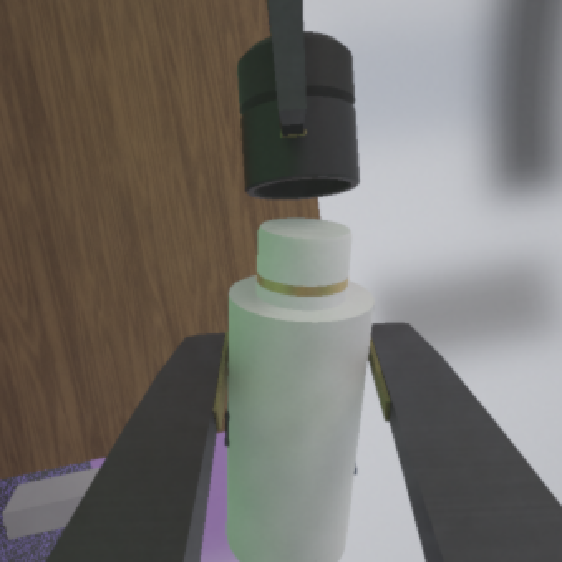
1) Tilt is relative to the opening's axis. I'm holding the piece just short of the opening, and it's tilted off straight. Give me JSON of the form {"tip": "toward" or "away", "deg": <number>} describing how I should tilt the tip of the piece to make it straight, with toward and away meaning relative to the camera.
{"tip": "away", "deg": 20}
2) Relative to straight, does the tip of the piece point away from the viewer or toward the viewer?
toward
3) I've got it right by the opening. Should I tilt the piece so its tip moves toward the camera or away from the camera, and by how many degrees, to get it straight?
Tip away from the camera, 20°
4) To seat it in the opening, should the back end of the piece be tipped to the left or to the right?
right
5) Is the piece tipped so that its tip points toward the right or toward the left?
Its tip points toward the right.
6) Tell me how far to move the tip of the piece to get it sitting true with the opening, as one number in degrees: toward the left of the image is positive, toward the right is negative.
7°
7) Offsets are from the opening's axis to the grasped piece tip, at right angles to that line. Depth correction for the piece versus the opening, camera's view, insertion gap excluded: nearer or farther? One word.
farther
